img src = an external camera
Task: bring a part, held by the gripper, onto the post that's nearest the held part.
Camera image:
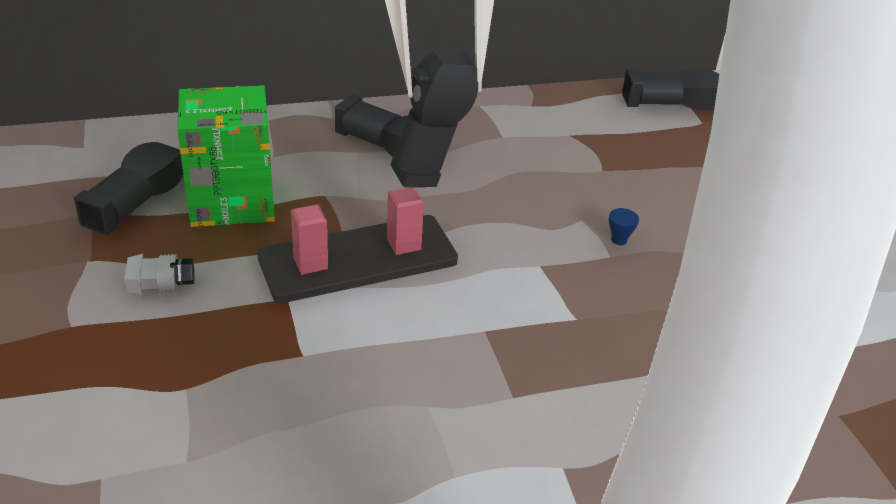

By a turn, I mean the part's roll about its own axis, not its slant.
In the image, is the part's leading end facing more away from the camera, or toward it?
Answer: Away
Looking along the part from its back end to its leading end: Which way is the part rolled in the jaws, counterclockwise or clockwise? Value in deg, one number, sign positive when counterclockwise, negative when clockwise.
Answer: 19.0
